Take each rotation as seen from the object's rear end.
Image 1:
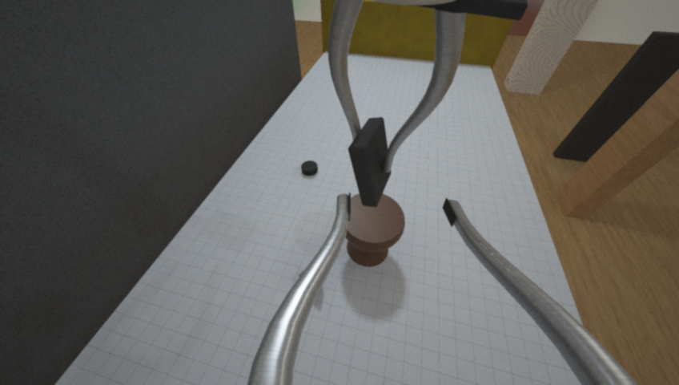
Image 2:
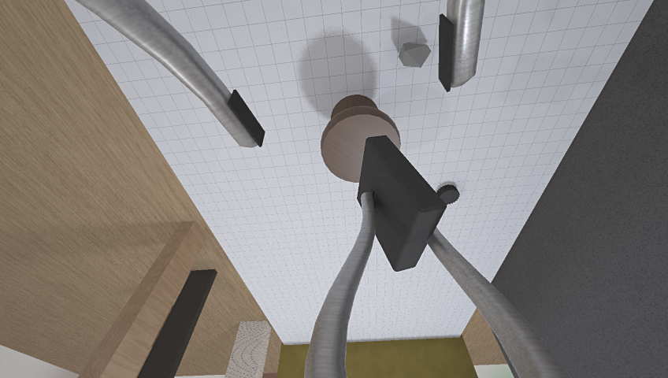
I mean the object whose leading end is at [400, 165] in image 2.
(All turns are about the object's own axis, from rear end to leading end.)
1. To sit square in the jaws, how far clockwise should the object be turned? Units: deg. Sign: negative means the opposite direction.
-19

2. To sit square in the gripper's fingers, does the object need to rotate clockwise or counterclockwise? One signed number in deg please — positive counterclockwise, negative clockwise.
19
